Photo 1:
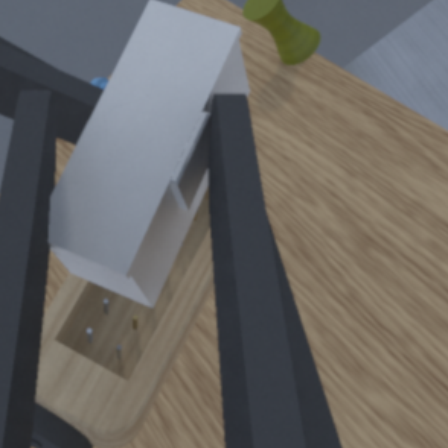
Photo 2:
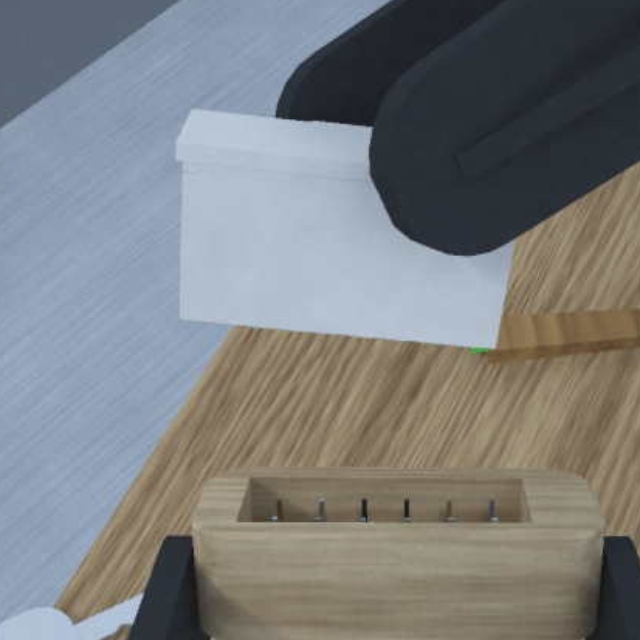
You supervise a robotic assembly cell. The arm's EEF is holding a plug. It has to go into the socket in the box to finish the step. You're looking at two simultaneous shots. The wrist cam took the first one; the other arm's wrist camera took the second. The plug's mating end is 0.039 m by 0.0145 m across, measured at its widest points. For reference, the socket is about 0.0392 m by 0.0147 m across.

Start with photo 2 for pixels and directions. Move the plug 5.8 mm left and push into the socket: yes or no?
No. That move goes the wrong way. Tilt the plug's tail end 6° left and 9° away from the camera, pivoting on its leading end. Roll it 3° clockwise, as seen from its tail end. Shift the plug 5.8 mm right. Then guide it straight in.
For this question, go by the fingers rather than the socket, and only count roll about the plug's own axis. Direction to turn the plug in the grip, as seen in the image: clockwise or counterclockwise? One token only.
counterclockwise
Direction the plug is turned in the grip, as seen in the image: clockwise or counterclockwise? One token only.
clockwise
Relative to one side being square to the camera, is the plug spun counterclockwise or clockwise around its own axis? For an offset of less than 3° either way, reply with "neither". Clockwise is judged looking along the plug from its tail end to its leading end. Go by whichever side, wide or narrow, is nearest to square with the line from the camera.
neither
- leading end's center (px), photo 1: (162, 180)
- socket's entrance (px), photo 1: (144, 263)
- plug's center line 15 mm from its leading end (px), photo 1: (147, 145)
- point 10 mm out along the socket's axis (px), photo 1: (145, 245)
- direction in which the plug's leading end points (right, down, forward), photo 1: [0.18, 0.48, 0.86]
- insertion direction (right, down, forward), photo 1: [-0.01, 0.51, 0.86]
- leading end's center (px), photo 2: (339, 312)
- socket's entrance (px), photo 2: (385, 499)
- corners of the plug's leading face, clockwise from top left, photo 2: (193, 276), (482, 304), (495, 350), (179, 321)
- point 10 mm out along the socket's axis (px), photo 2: (385, 431)
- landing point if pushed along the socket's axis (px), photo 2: (342, 499)
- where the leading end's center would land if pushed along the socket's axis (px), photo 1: (158, 235)
